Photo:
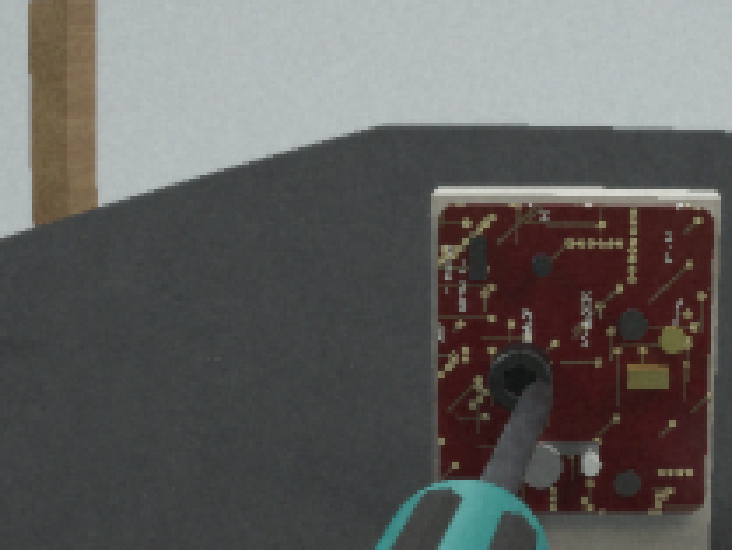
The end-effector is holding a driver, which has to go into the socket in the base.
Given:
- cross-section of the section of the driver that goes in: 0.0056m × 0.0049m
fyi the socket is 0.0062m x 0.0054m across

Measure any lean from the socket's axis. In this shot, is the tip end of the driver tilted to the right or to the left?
It's tilted to the right.
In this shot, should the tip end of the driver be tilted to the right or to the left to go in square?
It should be tilted to the left.
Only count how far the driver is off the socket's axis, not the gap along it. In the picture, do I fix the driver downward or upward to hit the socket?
Fix it upward in the picture.
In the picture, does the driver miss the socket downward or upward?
It misses downward in the picture.
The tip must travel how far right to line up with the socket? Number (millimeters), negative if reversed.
-3.5
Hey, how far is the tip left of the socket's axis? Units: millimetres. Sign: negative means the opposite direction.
-3.5
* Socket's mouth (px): (520, 382)
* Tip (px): (539, 395)
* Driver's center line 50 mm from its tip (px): (502, 477)
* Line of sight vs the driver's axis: 15°
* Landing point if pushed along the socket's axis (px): (540, 386)
